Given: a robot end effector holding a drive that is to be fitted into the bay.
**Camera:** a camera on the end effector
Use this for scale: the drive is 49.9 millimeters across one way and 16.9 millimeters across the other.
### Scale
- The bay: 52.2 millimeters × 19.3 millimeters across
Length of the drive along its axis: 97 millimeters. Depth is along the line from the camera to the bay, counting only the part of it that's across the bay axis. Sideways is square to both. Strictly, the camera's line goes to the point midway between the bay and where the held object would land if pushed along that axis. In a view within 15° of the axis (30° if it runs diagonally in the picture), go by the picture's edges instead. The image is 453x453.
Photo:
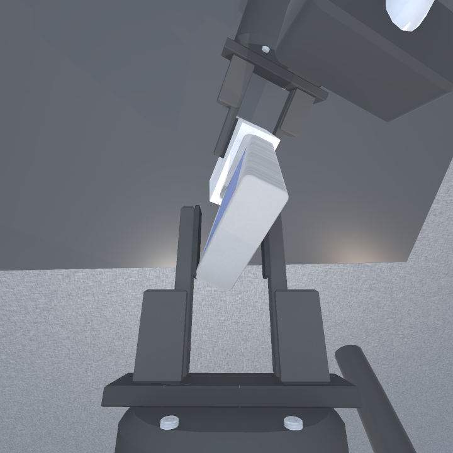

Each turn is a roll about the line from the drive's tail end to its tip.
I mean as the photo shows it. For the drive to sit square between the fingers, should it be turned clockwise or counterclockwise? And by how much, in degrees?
Counterclockwise, 25 deg
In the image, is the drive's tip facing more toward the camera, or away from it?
Away
